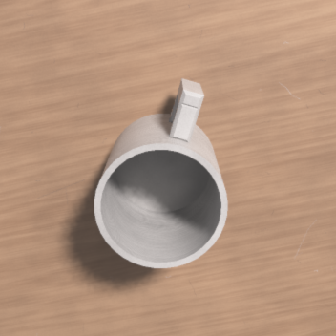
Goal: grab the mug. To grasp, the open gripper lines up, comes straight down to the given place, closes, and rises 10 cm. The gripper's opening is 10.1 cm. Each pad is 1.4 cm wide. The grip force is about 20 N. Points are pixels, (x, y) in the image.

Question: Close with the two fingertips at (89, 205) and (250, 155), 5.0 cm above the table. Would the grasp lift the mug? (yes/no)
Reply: yes
